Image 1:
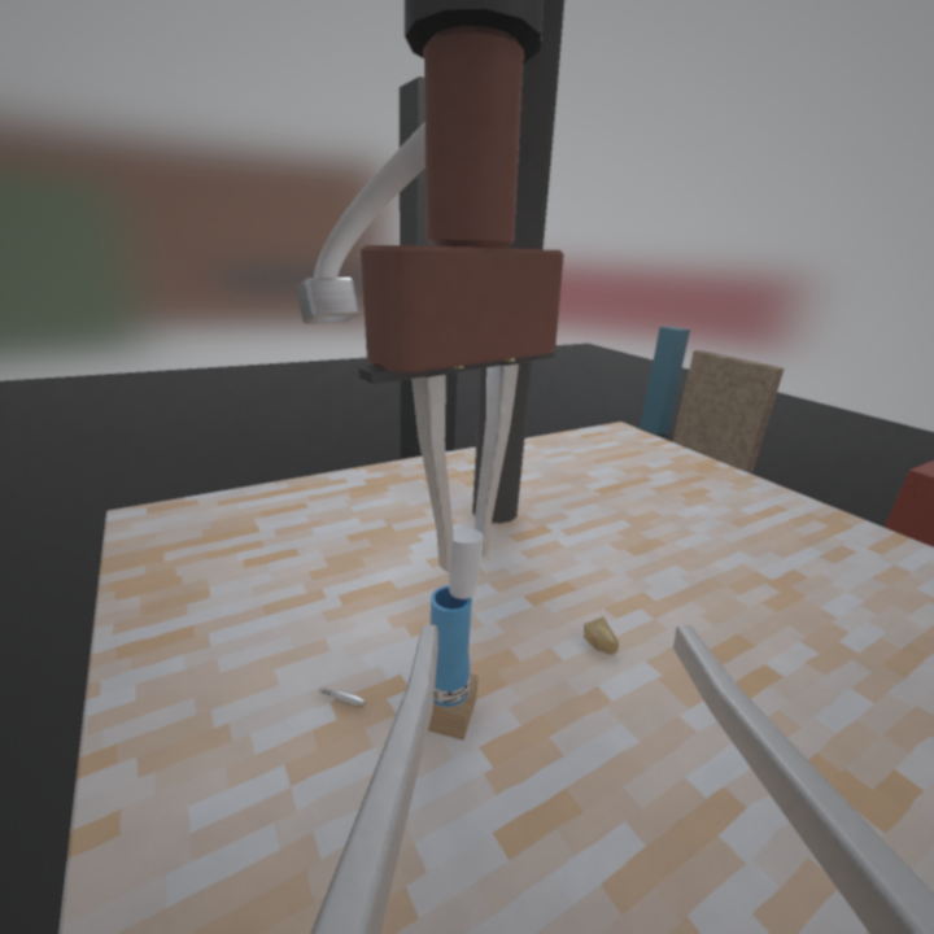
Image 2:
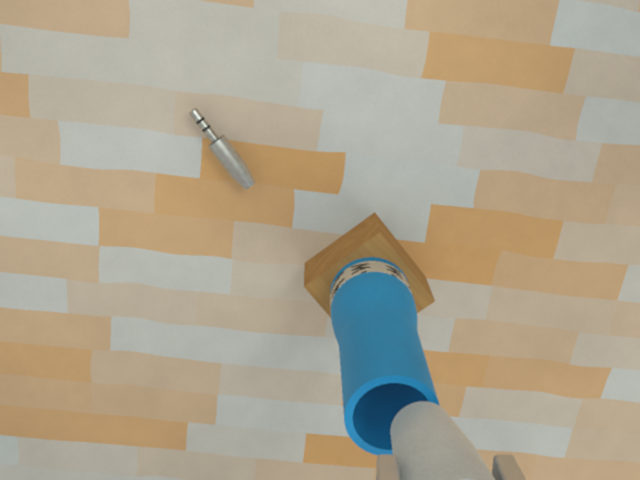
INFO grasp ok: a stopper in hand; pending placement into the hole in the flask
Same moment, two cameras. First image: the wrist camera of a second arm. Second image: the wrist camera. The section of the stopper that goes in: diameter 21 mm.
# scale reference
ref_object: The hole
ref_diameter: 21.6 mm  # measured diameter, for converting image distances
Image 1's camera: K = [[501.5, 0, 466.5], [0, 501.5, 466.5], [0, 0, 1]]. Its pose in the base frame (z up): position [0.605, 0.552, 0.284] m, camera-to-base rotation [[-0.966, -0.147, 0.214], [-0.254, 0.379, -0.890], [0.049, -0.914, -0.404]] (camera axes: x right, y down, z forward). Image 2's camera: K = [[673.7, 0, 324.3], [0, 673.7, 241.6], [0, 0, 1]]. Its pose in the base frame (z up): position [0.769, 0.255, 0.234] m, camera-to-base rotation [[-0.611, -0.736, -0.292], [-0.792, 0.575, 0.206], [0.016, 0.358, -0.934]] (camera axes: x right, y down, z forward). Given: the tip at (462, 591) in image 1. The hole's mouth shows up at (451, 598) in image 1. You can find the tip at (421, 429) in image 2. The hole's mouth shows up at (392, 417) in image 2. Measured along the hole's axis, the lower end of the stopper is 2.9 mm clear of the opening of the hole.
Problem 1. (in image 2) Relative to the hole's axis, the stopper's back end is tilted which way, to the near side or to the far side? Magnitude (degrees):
Near side, 5.2 deg
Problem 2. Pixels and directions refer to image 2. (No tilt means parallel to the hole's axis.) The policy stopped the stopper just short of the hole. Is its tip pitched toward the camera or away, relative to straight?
Its tip is pitched away from the camera.
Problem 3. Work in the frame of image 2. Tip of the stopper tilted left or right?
Left
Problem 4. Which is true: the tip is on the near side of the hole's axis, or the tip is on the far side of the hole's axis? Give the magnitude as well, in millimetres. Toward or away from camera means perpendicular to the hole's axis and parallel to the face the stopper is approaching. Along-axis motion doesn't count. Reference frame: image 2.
Far side, 3.4 mm
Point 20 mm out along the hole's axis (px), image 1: (452, 571)
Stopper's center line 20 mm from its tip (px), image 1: (464, 563)
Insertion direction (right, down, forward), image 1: [-0.05, 0.91, 0.40]
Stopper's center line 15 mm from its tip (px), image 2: (434, 461)
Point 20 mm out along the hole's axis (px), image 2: (401, 466)
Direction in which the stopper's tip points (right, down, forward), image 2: [-0.08, -0.25, 0.96]
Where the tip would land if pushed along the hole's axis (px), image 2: (419, 422)
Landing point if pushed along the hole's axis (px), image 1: (462, 595)
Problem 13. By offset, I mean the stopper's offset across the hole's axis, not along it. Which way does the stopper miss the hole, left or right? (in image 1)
right
